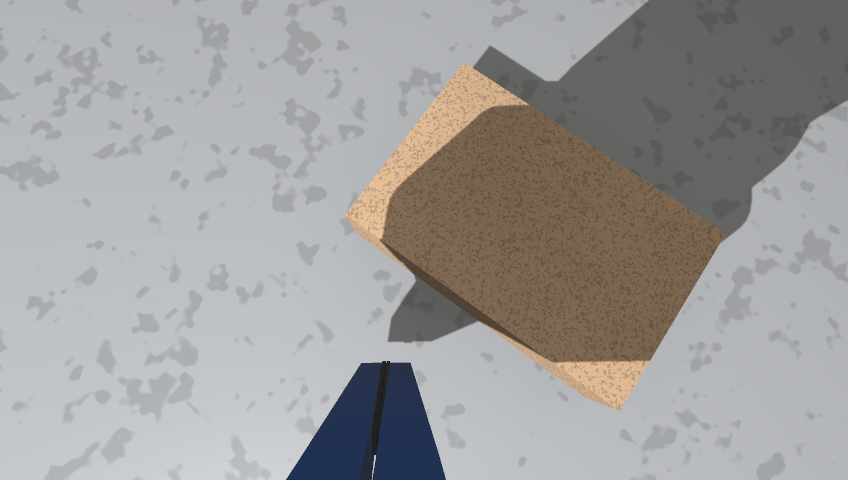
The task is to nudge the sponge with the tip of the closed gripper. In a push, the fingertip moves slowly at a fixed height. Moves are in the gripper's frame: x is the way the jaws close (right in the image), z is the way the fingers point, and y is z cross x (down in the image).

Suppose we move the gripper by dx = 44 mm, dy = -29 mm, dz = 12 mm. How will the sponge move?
It slides, and turns counterclockwise by about 15° (seen from above).

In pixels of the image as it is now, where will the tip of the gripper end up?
(513, 274)

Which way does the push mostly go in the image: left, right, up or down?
right

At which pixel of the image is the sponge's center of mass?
(525, 233)

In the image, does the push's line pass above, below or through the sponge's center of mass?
Below it

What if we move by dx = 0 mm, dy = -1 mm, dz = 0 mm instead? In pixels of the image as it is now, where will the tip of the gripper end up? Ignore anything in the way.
(386, 368)

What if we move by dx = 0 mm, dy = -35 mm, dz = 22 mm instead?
(388, 250)
